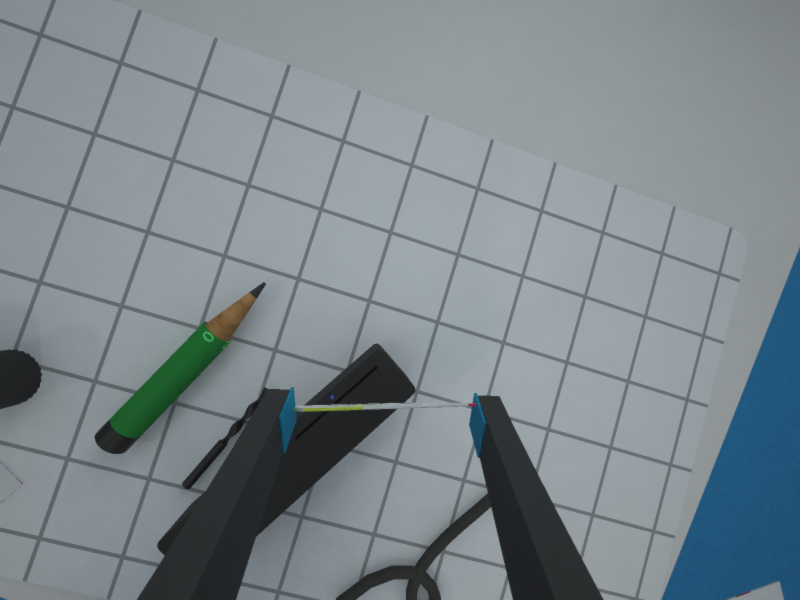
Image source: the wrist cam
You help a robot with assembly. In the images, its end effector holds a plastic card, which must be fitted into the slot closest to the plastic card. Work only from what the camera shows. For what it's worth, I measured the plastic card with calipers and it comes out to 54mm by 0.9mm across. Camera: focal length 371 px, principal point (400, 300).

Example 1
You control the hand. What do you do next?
Tilt the plastic card's back end 15° left and 13° down in the image, pivoting on its tip. Twist it 43° counterclockwise, as seen from its back end. Then slide it straight in.

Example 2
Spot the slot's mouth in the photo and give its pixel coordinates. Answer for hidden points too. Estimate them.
(336, 402)

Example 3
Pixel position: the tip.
(336, 405)

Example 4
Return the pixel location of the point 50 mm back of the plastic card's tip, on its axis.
(364, 406)

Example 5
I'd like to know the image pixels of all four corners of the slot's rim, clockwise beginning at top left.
(295, 436), (375, 366), (377, 368), (297, 439)

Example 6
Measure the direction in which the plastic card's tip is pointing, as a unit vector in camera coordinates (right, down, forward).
[-0.36, 0.25, 0.90]

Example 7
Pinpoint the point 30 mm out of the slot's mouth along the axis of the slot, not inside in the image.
(332, 419)

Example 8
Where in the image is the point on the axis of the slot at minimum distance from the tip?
(336, 405)

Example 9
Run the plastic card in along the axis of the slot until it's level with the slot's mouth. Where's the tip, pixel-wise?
(337, 402)

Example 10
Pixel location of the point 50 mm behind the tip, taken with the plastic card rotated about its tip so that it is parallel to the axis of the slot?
(328, 440)

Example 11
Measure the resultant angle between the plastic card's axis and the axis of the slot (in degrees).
20°
